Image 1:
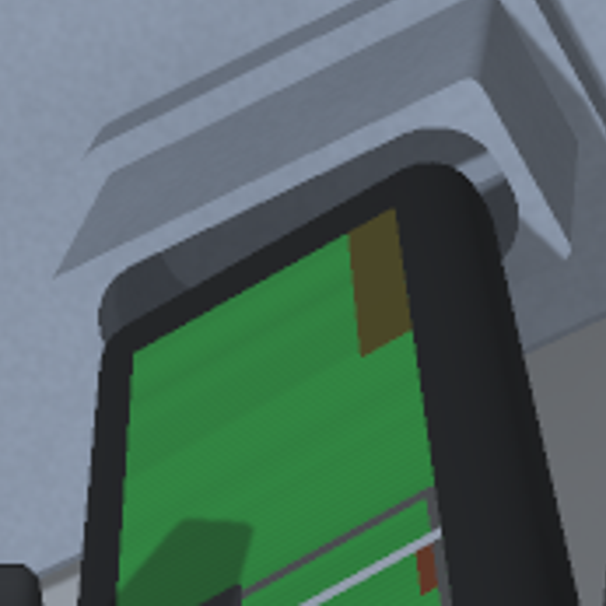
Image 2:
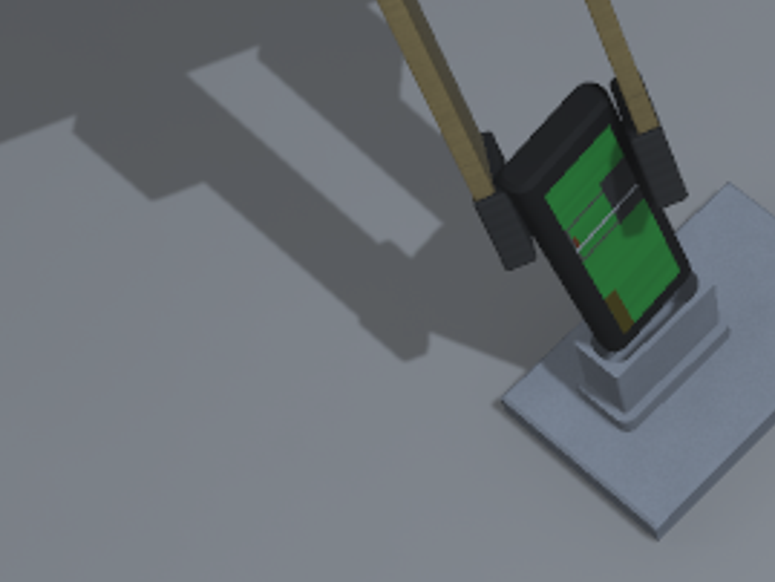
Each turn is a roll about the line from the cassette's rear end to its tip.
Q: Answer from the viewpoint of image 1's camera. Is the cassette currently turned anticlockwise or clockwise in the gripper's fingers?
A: Anticlockwise
